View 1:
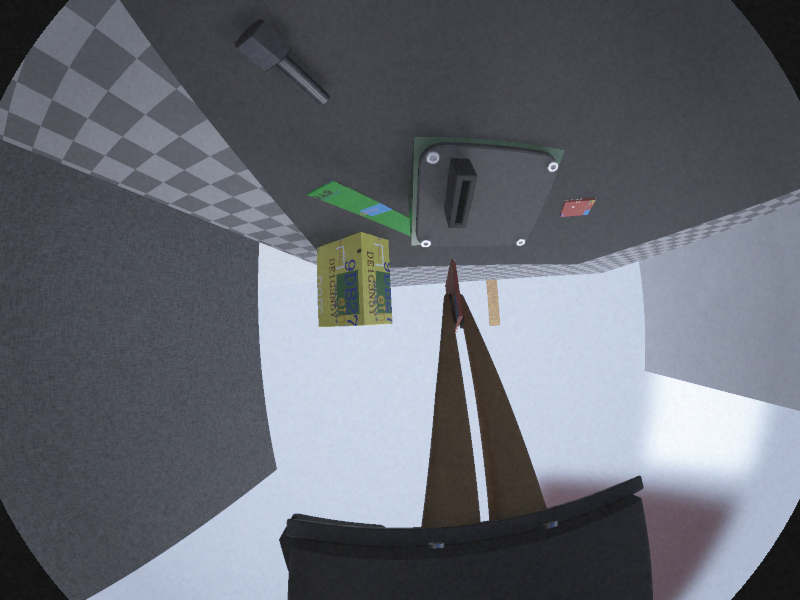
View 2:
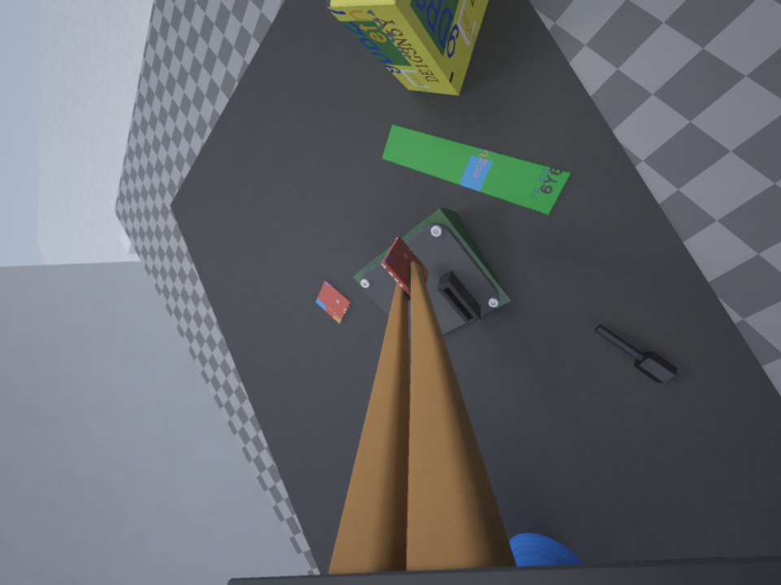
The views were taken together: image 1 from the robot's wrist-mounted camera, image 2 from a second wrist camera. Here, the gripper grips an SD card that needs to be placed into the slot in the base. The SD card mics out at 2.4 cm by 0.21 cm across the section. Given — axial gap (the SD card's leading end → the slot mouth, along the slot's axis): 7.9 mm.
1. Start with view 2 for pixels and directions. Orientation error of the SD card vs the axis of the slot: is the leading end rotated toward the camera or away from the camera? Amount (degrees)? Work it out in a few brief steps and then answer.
If it were straight, the SD card would be seen about 26° from end-on
It's seen about 24° from end-on
Its rear end leans 26 - 24 = 2° toward the camera, so its leading end points away from the camera
Answer: away, 2 deg
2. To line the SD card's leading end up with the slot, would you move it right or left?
right
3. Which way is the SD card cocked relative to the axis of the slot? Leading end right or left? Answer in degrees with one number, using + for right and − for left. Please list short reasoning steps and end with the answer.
Leading end at (413, 255)
30 mm back along its center line: (402, 281)
If it were straight, that would be at (399, 283)
The difference has a component of 2.2 px right
At about 2.35 px/mm, that's 2.2 / 2.35 = 0.9 mm
Its rear end leans asin(0.9 / 30) = 2° that way, so its leading end points left
Answer: -2
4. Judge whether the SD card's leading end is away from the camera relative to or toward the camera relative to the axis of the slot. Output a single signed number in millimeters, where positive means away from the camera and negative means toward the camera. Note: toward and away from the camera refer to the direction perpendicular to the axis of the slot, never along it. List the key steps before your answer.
View 2: leading end at (413, 255), slot at (458, 304)
View 1: leading end at (449, 273), slot at (462, 204)
Let g be the gap along the axis, d the offset away from view 2's camera, and s the offset to the right in view 2
s ≈ -30.0 mm
In view 2 it looks -22.8 mm out along the axis: 0.55 g + 0.82 d + 0.14 s = -22.8
In view 1 it looks 32.9 mm out along the axis: 0.67 g - 0.24 d - 0.7 s = 32.9
Solving: g = 7.8 mm, d = -27.9 mm
Answer: -27.9
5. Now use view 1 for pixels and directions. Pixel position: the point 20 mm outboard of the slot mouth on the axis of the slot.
(472, 236)
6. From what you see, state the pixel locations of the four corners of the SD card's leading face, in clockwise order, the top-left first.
(450, 258), (455, 258), (448, 285), (445, 285)
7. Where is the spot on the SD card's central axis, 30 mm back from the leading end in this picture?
(455, 324)
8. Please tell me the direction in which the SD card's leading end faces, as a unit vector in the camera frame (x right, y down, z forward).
[-0.01, -0.86, 0.50]
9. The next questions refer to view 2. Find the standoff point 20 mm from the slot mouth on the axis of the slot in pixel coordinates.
(456, 325)
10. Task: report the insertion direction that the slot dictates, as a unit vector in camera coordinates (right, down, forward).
[0.25, -0.51, 0.82]
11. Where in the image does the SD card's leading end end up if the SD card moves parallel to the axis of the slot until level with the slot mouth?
(415, 249)
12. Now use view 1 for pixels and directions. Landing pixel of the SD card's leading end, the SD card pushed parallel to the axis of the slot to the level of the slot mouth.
(447, 261)
